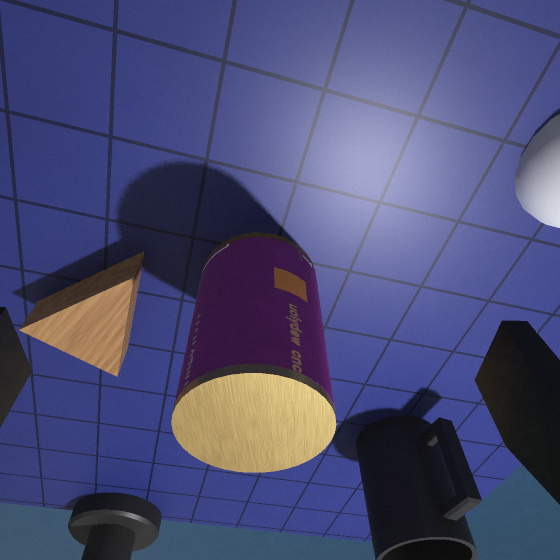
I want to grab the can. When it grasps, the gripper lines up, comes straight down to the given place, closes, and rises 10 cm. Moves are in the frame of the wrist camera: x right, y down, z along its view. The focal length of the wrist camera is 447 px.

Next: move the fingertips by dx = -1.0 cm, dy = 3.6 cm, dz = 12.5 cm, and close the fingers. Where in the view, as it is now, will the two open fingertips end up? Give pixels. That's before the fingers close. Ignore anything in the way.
(145, 378) and (353, 382)

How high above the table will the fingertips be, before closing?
8.1 cm

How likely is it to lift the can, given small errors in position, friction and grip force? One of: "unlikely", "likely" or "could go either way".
likely

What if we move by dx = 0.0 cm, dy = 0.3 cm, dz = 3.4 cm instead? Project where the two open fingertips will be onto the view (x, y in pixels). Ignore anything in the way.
(86, 335) and (436, 343)

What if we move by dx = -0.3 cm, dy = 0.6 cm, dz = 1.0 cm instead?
(30, 359) and (455, 368)
